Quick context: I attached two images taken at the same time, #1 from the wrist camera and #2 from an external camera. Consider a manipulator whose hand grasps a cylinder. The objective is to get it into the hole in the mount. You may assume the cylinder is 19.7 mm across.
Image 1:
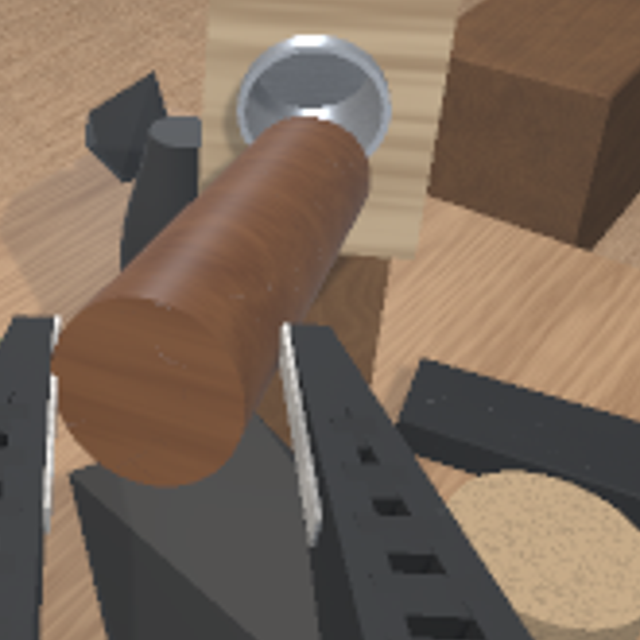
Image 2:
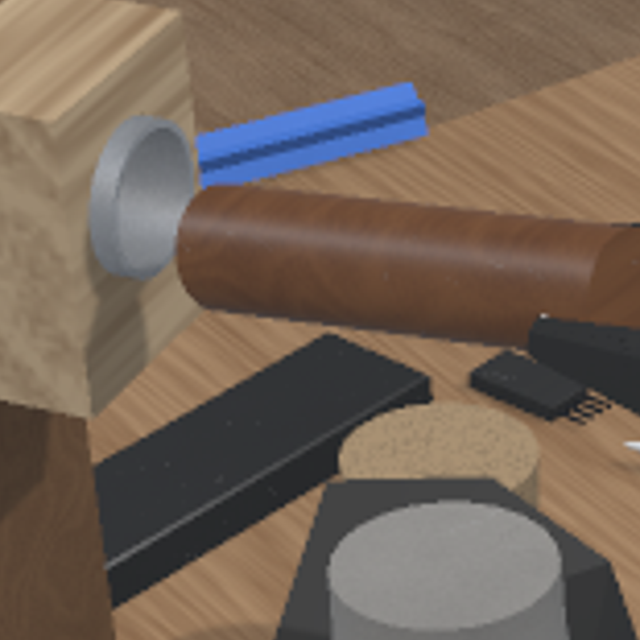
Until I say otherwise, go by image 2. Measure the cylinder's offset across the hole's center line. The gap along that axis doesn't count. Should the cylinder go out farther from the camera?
No
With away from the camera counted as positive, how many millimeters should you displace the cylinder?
-2.8 mm
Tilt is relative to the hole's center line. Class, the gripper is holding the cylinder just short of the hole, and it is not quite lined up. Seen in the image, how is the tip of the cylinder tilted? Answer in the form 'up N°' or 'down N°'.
down 4°
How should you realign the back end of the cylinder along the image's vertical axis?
Tilt it down
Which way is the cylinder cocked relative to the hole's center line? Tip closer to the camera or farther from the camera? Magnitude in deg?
17° farther
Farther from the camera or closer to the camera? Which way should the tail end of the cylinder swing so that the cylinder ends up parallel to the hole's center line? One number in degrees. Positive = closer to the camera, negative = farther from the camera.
-17
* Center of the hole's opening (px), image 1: (312,113)
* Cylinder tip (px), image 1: (307,175)
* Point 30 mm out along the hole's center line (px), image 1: (314,205)
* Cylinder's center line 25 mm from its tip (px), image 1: (272,222)
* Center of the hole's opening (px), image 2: (154,199)
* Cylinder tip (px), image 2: (221,247)
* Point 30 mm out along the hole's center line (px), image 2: (332,235)
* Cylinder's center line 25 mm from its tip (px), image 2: (344,261)
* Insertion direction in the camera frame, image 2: [-0.95, -0.21, 0.21]
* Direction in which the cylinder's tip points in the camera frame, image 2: [-0.86, -0.15, 0.50]
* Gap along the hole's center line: 11.0 mm
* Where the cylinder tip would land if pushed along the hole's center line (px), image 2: (157,234)
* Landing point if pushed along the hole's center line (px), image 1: (307,143)
